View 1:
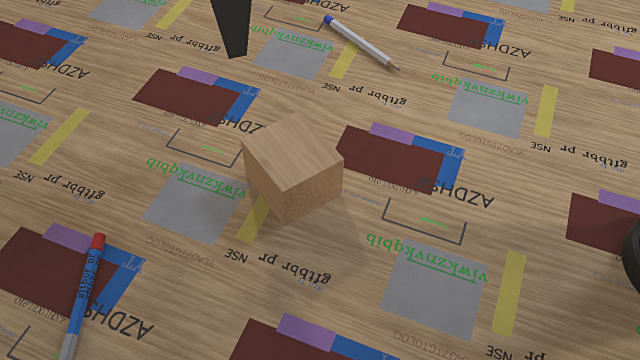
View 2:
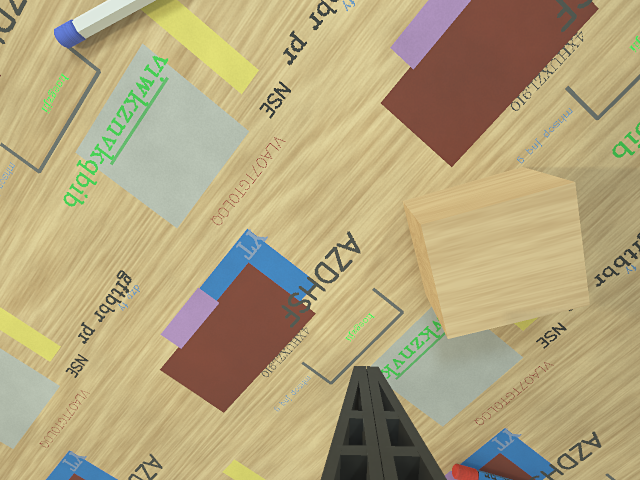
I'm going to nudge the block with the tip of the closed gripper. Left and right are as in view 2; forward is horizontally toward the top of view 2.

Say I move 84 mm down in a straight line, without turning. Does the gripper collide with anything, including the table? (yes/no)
no
